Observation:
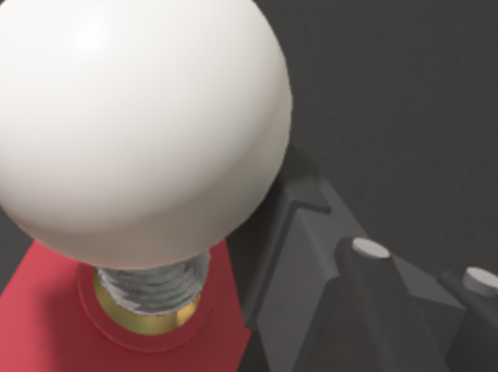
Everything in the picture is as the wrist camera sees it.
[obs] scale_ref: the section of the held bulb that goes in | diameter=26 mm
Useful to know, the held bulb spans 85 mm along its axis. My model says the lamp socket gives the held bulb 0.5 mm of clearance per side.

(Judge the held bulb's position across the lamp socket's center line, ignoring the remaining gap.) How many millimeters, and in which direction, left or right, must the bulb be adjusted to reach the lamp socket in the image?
1 mm, right
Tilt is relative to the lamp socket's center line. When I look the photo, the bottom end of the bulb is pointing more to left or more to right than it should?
right
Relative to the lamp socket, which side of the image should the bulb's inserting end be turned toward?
Left
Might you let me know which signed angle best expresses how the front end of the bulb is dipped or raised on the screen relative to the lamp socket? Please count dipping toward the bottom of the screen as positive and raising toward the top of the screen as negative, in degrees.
+9.2°
